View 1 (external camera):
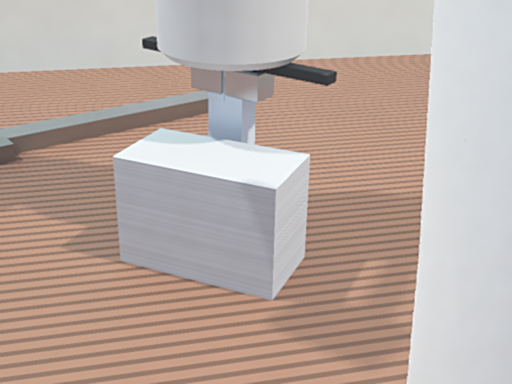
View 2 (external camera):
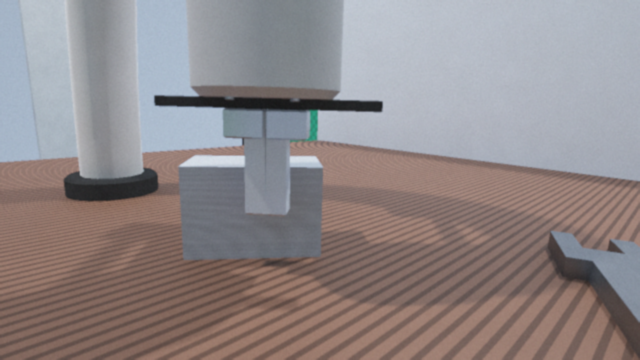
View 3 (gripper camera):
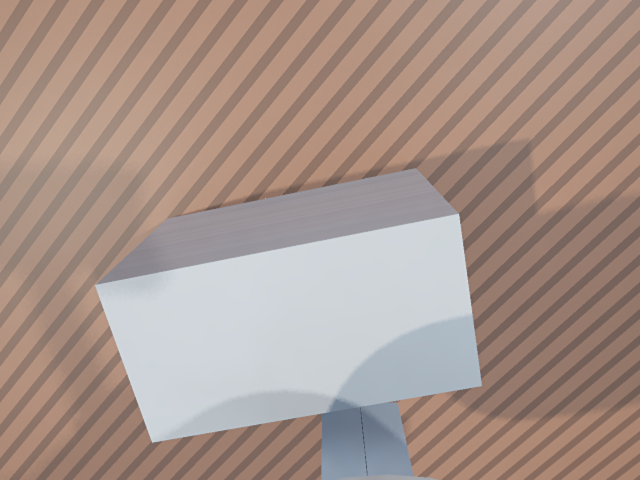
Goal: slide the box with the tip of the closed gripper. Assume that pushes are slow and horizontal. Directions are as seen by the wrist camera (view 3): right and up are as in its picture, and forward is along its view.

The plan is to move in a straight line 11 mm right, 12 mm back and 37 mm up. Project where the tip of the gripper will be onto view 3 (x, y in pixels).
(400, 306)

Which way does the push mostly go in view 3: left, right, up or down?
up

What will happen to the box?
It slides, and turns counterclockwise by about 30° (seen from above).

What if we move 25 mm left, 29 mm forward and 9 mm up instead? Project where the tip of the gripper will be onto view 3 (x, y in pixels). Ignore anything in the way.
(285, 366)

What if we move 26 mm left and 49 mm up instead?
(276, 262)

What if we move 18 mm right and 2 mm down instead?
(417, 423)

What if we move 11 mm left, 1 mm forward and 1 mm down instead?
(326, 419)

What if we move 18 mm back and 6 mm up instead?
(364, 416)

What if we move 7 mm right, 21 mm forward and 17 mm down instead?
(375, 444)

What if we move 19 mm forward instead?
(355, 398)
